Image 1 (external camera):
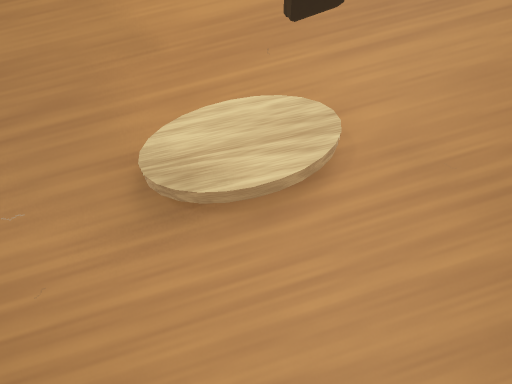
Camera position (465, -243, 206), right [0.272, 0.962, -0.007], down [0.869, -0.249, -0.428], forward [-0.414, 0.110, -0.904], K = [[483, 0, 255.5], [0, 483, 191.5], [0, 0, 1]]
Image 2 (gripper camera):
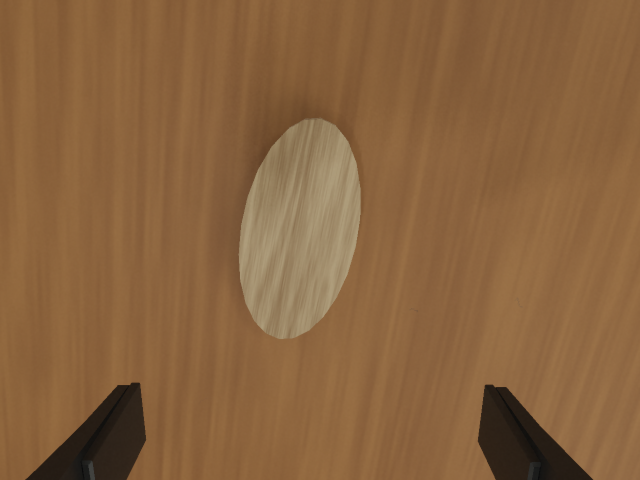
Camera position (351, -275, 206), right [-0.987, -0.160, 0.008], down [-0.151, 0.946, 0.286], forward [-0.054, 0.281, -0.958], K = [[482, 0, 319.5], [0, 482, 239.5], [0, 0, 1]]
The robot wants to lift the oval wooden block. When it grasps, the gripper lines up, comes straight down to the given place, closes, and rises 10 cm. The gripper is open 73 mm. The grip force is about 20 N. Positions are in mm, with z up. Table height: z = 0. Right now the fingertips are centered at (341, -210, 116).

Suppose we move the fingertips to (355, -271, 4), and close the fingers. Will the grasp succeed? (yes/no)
no
